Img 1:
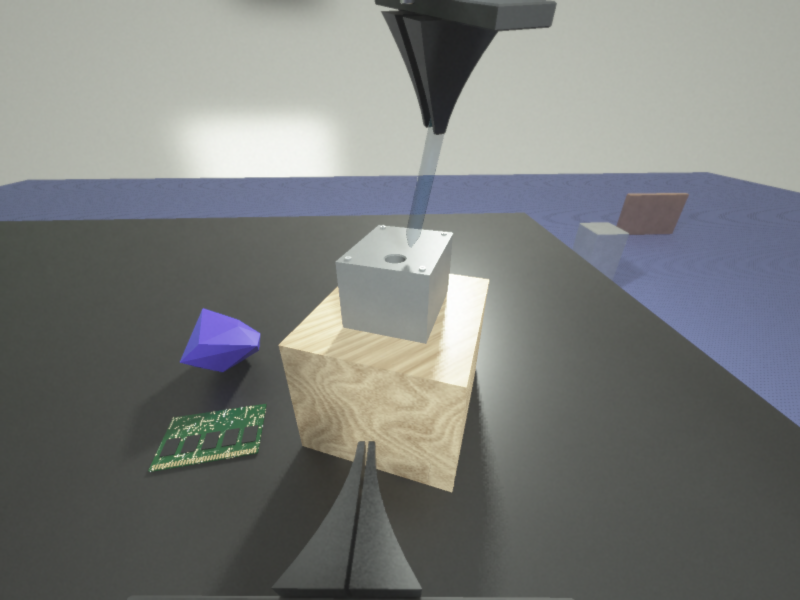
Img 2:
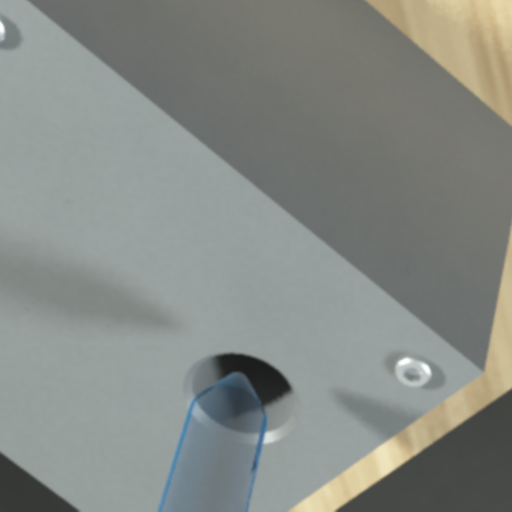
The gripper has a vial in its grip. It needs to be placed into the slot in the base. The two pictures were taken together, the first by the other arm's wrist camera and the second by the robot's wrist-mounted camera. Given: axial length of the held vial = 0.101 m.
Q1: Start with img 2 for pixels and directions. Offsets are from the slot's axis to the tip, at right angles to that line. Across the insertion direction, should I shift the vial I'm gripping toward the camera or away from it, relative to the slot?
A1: I should shift it away from the camera.
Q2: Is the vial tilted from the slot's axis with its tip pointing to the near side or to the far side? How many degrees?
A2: 10.7 deg to the far side
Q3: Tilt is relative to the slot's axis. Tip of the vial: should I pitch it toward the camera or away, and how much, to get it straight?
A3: Toward, 10.7°
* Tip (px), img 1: (410, 246)
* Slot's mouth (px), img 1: (395, 258)
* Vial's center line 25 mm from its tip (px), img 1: (419, 205)
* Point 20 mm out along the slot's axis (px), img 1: (394, 225)
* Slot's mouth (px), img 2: (241, 399)
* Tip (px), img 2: (237, 380)
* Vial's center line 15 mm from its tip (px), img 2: (216, 460)
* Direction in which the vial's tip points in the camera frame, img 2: [0.13, -0.41, 0.90]
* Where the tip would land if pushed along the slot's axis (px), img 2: (252, 340)
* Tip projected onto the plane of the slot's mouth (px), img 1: (410, 257)
